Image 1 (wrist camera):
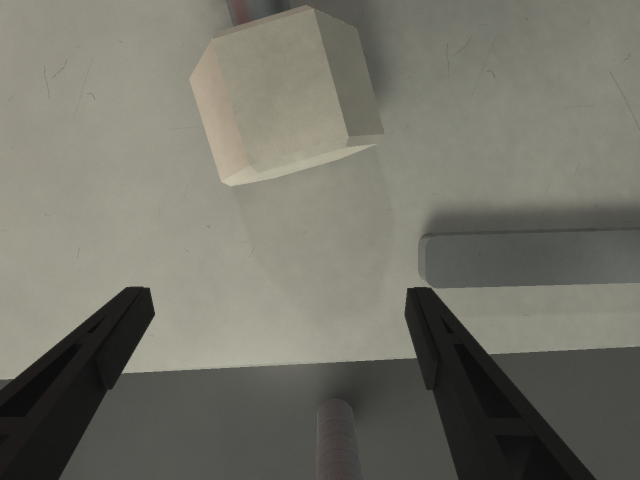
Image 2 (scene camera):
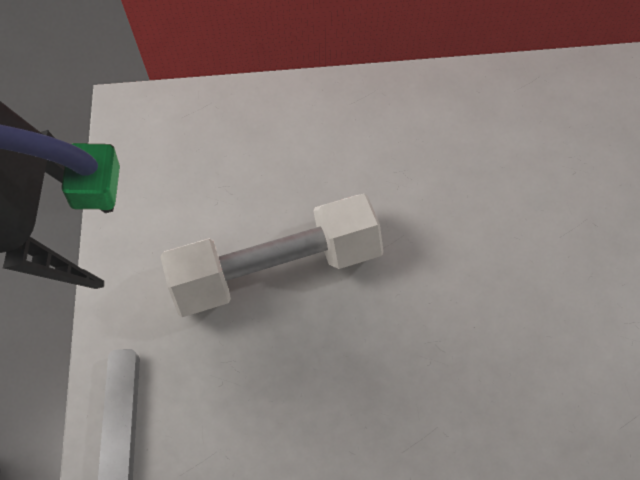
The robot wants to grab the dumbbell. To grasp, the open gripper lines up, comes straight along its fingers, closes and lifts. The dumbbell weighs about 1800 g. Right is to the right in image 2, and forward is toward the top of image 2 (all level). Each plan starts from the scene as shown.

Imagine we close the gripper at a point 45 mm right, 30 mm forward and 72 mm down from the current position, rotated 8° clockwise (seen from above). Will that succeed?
No.

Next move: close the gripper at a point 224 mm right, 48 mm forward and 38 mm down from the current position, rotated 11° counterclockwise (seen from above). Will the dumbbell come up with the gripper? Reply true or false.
false

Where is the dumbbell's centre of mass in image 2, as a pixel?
(273, 253)

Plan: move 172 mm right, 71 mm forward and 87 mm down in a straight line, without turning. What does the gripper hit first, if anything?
The dumbbell

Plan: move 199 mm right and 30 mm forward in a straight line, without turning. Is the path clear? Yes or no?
Yes
